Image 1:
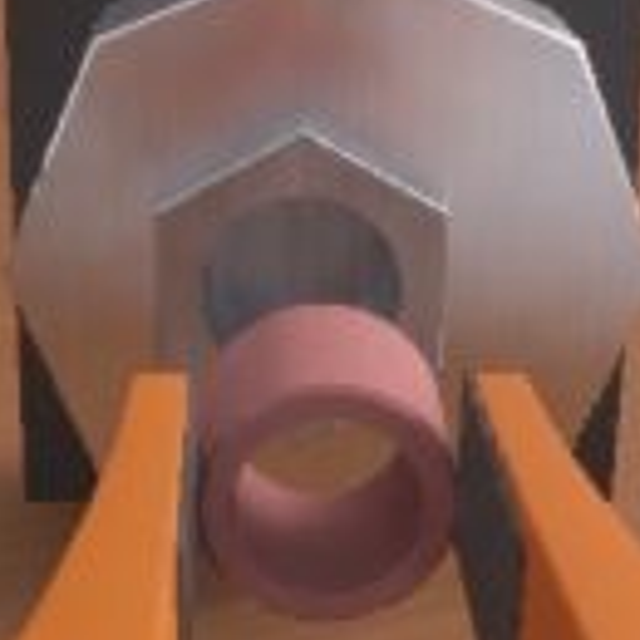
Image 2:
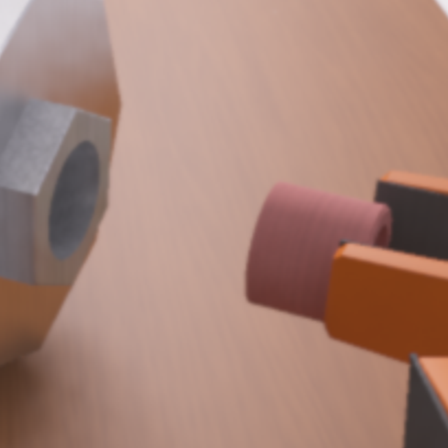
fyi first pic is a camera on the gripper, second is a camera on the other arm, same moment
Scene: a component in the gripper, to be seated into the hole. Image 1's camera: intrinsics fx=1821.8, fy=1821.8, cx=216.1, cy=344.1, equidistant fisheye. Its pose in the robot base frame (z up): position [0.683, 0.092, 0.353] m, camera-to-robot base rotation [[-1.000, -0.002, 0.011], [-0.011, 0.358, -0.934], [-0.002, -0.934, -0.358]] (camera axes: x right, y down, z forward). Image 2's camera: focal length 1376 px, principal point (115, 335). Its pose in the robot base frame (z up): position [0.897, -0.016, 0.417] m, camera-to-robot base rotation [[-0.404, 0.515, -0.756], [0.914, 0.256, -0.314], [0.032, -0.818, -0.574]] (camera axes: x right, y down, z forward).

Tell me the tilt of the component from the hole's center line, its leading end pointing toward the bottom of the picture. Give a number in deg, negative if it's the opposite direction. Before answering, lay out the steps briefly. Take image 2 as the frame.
Leading end at (266, 243)
10 mm back along its center line: (315, 255)
If it were straight, that would be at (315, 255)
The difference has a component of 0.0 px toward the bottom of the picture
At about 5.25 px/mm, that's 0.0 / 5.25 = 0.0 mm
Its tail end leans asin(0.0 / 10) = 0° that way
So: 0
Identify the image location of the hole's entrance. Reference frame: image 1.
(301, 292)
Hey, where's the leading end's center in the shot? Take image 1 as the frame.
(319, 417)
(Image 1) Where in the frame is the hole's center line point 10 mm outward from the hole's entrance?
(304, 321)
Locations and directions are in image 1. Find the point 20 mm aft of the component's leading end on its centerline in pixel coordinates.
(327, 503)
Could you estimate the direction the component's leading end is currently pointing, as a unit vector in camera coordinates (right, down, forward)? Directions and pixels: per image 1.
[0.02, -0.35, 0.93]
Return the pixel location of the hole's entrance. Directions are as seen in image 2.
(74, 200)
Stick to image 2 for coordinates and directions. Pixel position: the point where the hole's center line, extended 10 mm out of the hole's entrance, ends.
(120, 212)
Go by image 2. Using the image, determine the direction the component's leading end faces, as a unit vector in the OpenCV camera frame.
[-0.91, -0.26, 0.32]
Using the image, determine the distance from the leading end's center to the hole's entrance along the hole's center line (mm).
40.7 mm
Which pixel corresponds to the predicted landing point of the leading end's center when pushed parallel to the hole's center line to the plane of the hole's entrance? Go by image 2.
(76, 195)
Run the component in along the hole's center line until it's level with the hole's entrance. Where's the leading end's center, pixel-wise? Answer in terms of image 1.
(305, 285)
